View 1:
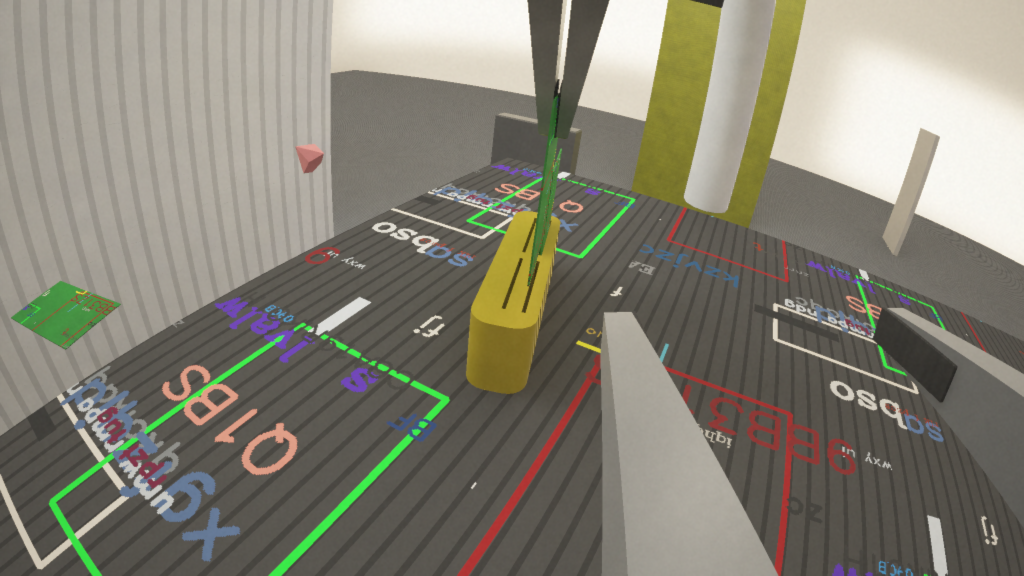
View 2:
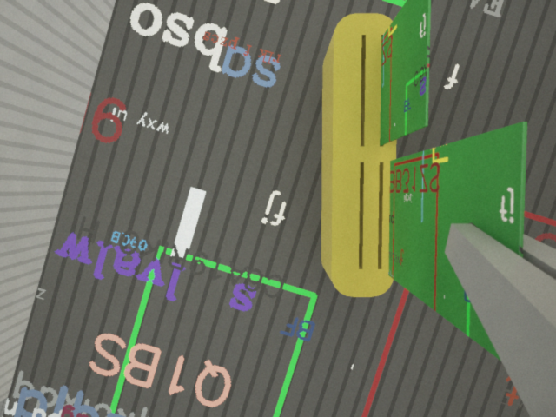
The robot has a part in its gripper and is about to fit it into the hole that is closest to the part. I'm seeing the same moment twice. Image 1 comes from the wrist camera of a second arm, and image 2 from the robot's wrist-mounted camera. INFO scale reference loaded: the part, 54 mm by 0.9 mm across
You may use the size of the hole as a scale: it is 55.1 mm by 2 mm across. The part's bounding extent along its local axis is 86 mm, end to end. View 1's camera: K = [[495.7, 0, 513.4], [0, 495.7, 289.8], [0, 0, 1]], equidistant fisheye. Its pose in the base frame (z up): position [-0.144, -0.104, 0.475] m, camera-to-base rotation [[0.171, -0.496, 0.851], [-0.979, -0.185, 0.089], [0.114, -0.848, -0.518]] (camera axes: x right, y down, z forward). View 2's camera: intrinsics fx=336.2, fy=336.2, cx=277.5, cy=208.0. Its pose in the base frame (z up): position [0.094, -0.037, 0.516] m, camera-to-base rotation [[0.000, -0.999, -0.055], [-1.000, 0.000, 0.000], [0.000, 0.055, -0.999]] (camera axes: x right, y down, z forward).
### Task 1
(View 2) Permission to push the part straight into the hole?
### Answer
Yes. It's lined up and straight, so push it straight in.

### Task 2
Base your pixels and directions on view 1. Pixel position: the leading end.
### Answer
x=535, y=261

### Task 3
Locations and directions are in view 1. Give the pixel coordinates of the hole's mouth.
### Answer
x=531, y=284

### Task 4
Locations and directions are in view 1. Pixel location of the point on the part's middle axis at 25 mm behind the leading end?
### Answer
x=542, y=216

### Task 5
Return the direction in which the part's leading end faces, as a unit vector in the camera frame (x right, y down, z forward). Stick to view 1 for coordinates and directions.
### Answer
[-0.11, 0.85, 0.51]

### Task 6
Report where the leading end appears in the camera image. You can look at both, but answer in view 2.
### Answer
x=390, y=218

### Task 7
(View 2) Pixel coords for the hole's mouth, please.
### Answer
x=380, y=216

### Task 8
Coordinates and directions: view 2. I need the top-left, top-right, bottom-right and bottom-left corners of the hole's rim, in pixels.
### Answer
x=379, y=162, x=383, y=162, x=381, y=268, x=377, y=268

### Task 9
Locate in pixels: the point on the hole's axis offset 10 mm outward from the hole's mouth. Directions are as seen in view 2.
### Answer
x=386, y=217

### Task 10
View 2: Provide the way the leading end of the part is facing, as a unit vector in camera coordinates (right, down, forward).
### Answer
[0.01, -0.05, 1.00]

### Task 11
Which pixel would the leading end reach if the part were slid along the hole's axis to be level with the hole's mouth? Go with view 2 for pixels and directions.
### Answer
x=380, y=216

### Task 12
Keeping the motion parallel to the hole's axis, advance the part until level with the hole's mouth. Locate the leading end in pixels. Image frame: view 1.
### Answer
x=532, y=284

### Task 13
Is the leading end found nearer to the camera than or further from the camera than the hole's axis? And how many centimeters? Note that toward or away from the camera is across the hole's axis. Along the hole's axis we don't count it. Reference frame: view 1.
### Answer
0.00 cm
